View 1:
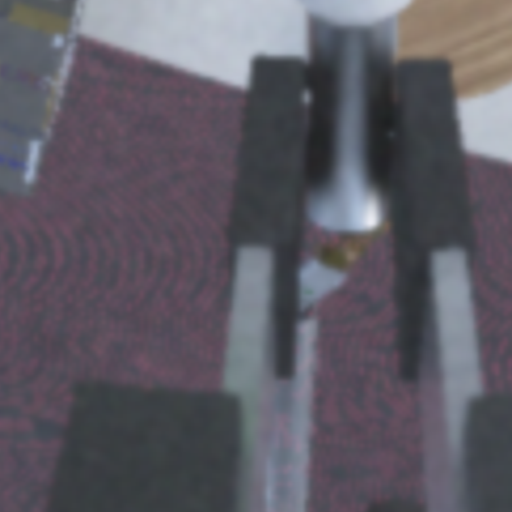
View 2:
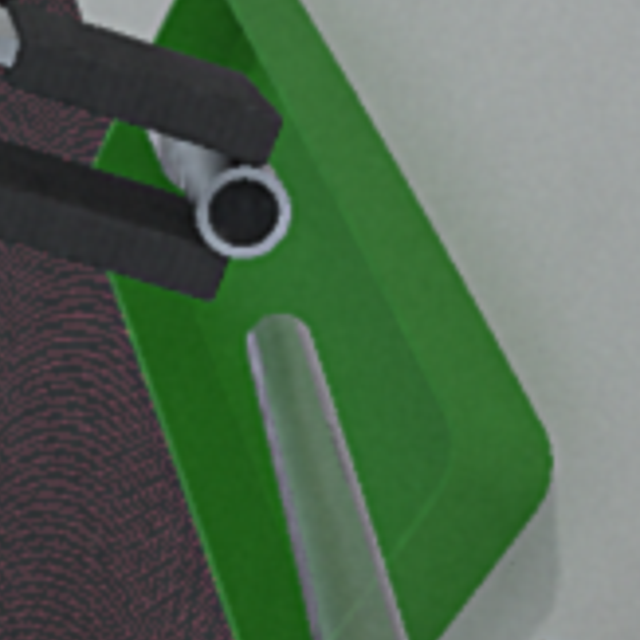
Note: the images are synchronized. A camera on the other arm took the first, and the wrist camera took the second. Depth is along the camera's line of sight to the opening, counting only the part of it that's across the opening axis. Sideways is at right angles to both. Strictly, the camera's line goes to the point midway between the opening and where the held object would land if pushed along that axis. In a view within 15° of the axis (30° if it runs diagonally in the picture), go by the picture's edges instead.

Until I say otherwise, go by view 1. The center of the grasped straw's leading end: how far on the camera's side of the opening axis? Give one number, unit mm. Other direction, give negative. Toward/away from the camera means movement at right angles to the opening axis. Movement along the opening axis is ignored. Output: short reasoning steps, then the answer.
View 1: tip at [294, 308], opening at [346, 205]
View 2: tip at [279, 344], opening at [243, 212]
Let g be the gap along the axis, d the offset away from view 1's camera, and s the offset to the right in view 1
s ≈ -7.2 mm
In view 1 it looks 16.4 mm out along the axis: 0.78 g - 0.63 d - 0.02 s = 16.4
In view 2 it looks 14.5 mm out along the axis: 0.31 g + 0.7 d - 0.65 s = 14.5
Solving: g = 23.7 mm, d = 3.5 mm
Answer: -3.5
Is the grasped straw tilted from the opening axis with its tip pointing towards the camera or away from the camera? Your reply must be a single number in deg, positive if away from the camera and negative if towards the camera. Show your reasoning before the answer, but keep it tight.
Tip at [294, 308]
50 mm back along its center line: [285, 500]
If it were straight, that would be at [296, 492]
The difference has a component of 8.2 px towards the camera
At about 4.27 px/mm, that's 8.2 / 4.27 = 1.9 mm
Its rear end leans asin(1.9 / 50) = 2° that way, so its tip points away from the camera
Answer: 2
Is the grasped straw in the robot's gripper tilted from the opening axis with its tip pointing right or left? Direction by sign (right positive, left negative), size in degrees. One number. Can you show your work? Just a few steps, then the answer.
Tip at [294, 308]
50 mm back along its center line: [285, 500]
If it were straight, that would be at [296, 492]
The difference has a component of 10.4 px left
At about 5.64 px/mm, that's 10.4 / 5.64 = 1.8 mm
Its rear end leans asin(1.8 / 50) = 2° that way, so its tip points right
Answer: 2
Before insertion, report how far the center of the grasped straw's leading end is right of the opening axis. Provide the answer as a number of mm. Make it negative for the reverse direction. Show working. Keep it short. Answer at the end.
Tip at [294, 308], opening at [346, 205]
Gap along the axis ≈ 23.8 mm
Pushed straight in, it lands at [293, 188]
Its miss has a component of 53.3 px left
Scale that way ≈ 7.36 px/mm
Offset = 53.3 / 7.36 = 7.2 mm
Answer: -7.2
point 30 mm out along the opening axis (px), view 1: [342, 352]
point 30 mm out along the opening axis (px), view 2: [283, 292]
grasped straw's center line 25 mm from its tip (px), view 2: [305, 439]
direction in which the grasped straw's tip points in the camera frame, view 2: [0.05, -0.48, 0.88]
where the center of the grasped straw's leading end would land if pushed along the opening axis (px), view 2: [248, 276]
